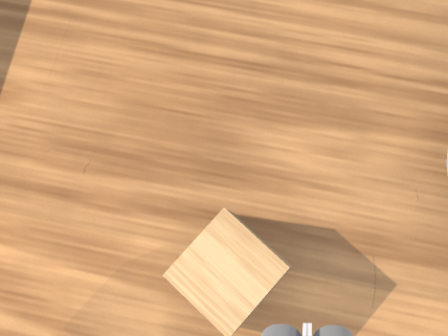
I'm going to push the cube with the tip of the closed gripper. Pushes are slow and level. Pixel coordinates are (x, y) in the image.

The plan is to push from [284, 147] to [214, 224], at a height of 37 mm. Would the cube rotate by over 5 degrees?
Yes.
